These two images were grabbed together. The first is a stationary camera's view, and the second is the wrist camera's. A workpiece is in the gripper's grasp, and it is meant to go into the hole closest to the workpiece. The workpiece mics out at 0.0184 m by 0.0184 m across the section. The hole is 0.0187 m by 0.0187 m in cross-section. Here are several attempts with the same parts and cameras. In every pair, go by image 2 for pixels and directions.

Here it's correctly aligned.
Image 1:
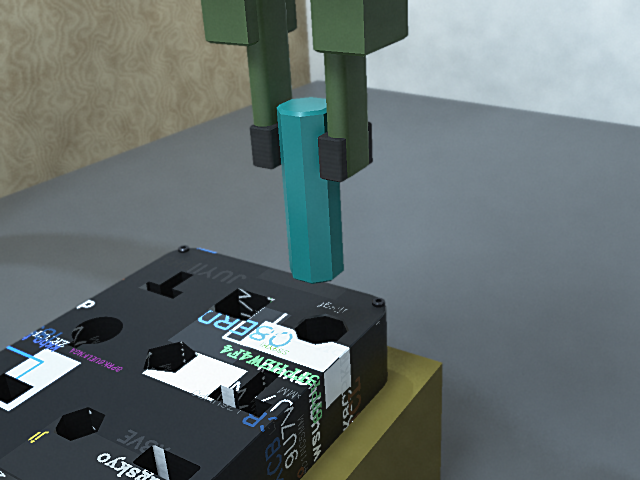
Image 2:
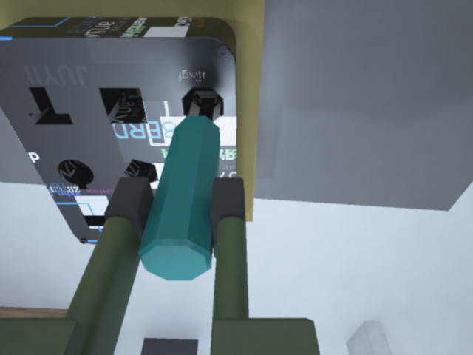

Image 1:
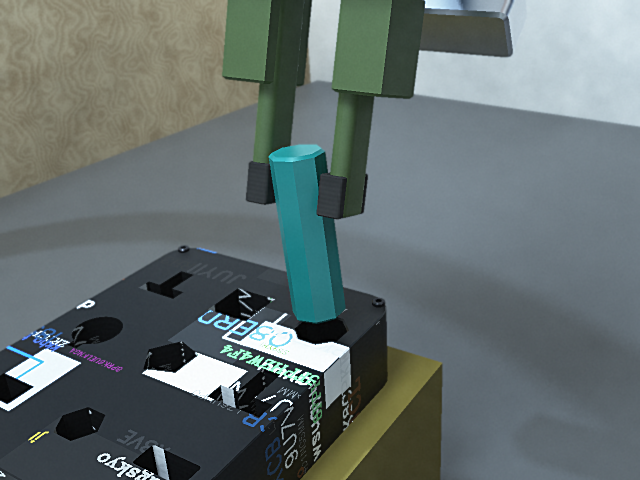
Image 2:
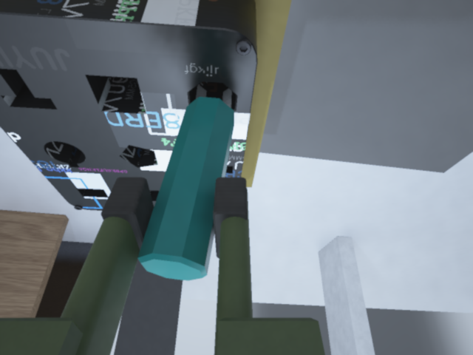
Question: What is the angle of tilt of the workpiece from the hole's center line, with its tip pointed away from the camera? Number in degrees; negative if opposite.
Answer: 2
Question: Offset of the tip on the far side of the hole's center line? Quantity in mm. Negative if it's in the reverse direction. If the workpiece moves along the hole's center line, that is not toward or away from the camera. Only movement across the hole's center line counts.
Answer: 0.0
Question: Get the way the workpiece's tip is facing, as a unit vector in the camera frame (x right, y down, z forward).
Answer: [0.13, -0.81, 0.57]

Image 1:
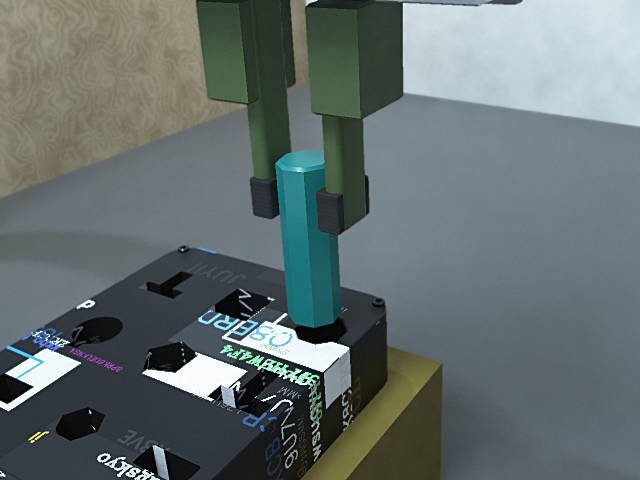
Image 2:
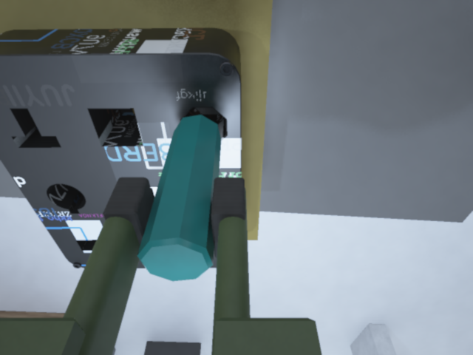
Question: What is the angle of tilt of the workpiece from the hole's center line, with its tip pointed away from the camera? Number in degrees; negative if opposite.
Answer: 0
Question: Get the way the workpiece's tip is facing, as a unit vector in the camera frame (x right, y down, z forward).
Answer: [0.00, -0.66, 0.75]

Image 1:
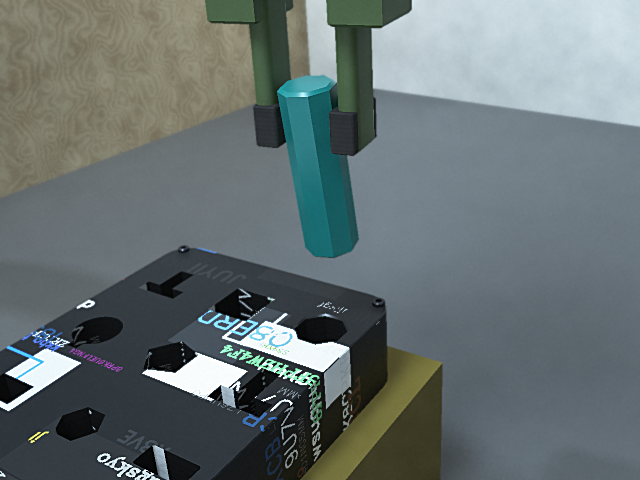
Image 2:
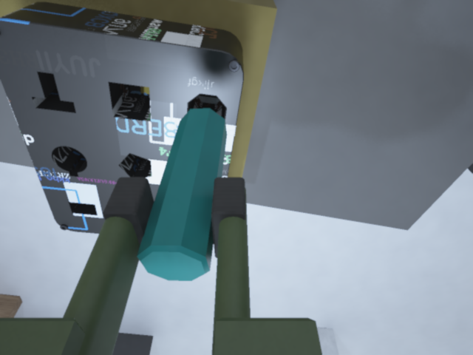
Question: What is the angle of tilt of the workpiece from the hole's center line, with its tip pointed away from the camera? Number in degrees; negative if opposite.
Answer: -6
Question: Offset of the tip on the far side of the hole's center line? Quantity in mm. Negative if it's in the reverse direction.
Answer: -10.4
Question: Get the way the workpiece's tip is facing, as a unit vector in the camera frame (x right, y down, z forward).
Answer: [0.06, -0.72, 0.69]
